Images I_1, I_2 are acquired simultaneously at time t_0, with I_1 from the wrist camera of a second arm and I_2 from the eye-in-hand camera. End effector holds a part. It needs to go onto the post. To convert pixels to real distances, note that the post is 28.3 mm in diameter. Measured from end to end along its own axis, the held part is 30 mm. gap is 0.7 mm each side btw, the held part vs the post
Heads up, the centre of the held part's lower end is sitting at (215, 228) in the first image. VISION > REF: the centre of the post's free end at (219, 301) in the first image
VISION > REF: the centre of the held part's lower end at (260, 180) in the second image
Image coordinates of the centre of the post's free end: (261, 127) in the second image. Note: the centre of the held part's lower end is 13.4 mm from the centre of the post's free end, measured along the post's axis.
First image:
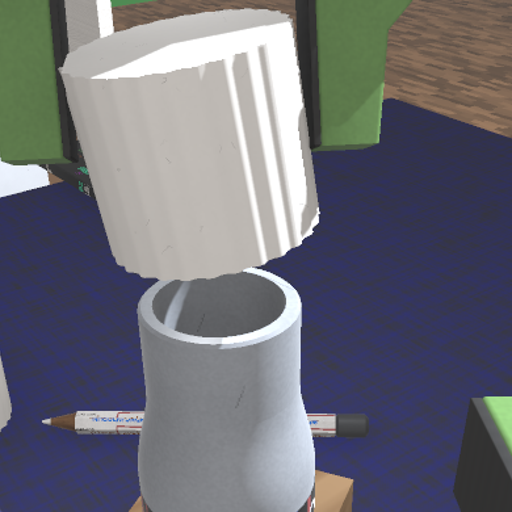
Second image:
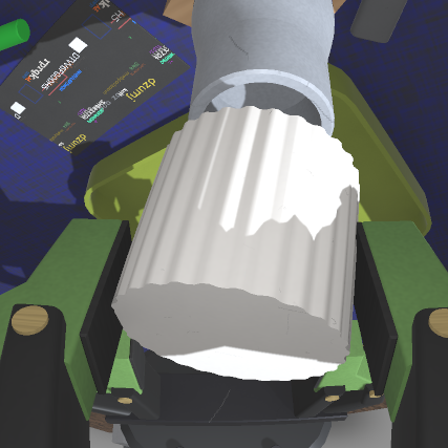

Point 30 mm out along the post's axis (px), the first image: (211, 131)
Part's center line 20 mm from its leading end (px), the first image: (189, 109)
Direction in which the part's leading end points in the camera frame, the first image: [0.16, 0.82, 0.54]
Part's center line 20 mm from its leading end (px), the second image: (240, 280)
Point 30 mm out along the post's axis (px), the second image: (260, 265)
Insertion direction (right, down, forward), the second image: [-0.02, -0.80, 0.59]
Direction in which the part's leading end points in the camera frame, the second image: [0.13, -0.78, 0.62]
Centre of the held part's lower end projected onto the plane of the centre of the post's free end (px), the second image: (261, 125)
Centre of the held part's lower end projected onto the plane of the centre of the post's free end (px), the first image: (218, 299)

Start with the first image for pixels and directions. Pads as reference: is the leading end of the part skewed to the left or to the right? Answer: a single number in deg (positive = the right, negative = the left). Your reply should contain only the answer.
9

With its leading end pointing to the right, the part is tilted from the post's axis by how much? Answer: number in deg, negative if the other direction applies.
9

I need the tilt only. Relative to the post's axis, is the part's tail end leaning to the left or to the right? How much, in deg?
9° left

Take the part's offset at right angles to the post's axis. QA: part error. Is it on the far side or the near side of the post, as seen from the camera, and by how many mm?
Far side, 0.7 mm

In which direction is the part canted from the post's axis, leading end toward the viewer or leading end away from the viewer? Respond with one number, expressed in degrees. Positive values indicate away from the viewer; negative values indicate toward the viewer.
-1
